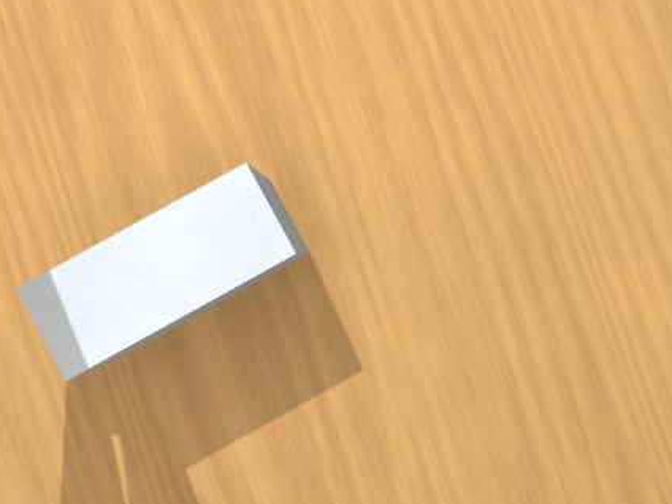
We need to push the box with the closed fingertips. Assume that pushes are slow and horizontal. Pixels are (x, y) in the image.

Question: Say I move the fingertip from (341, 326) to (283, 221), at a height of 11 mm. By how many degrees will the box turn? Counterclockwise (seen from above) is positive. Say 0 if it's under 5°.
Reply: 25

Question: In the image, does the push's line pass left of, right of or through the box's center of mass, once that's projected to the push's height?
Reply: Right of it

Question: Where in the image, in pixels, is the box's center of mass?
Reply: (180, 268)
